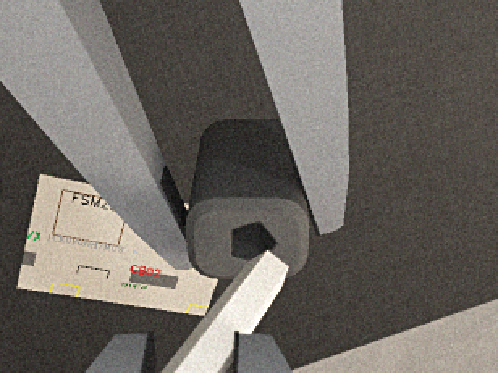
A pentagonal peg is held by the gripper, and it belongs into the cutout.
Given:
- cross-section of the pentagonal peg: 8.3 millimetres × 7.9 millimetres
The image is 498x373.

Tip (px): [268, 270]
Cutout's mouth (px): [251, 243]
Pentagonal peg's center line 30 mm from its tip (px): [210, 350]
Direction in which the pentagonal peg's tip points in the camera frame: [0.33, -0.50, 0.80]
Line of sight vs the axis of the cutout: 29.6°
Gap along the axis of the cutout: 7.4 mm
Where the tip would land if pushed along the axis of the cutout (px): [268, 251]
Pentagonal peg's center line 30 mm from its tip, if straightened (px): [268, 367]

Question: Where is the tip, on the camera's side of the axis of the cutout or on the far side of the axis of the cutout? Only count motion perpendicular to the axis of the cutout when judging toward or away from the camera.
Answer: Far side

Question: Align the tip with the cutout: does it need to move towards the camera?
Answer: Yes

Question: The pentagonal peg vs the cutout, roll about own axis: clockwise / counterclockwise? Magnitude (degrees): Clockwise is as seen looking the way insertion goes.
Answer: Counterclockwise, 20.4°

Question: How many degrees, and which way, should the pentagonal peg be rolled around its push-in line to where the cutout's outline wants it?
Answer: 20.4° clockwise.

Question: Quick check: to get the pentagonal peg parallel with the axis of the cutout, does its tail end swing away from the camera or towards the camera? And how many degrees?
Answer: Away, 4.2°

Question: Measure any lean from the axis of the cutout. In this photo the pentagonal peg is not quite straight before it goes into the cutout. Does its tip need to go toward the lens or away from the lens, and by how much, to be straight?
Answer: Toward the lens, 4.2°

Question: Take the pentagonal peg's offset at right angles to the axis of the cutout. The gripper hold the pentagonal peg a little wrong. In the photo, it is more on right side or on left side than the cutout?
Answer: Right side

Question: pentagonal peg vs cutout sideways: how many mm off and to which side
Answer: 3.4 mm, right

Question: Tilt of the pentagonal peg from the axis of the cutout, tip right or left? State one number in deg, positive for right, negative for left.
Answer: 18.4

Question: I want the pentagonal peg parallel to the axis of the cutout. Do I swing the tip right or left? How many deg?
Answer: Left, 18.4°
